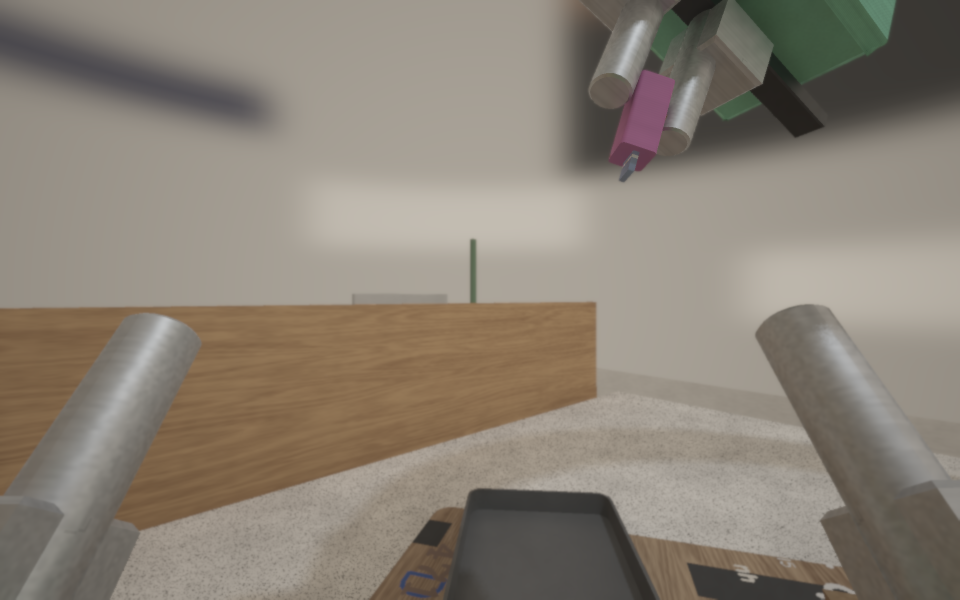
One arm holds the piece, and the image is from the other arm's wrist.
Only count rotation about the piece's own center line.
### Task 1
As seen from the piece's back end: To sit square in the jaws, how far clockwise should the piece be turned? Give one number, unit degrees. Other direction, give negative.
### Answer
-22
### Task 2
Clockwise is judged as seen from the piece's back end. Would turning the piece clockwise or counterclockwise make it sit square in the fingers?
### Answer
Counterclockwise
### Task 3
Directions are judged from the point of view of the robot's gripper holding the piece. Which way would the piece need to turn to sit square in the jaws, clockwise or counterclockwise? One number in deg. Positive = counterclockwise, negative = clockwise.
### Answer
22
